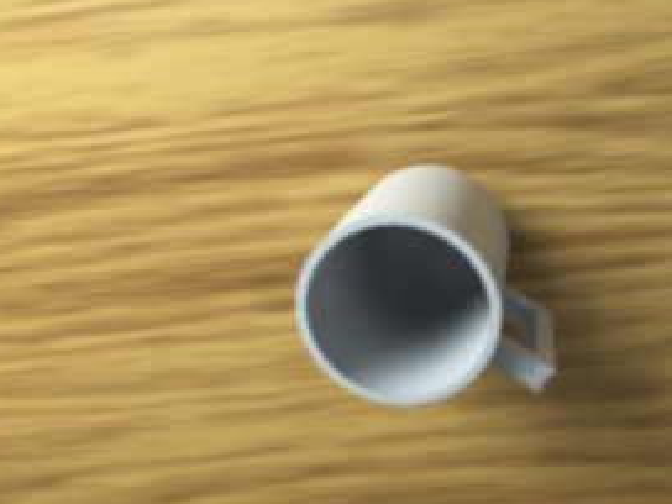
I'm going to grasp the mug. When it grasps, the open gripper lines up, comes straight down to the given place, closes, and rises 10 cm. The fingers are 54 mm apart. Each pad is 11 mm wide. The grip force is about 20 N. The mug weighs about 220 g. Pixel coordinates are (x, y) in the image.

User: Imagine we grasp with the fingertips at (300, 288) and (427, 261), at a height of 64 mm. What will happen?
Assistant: It's held firmly, and lifts cleanly.
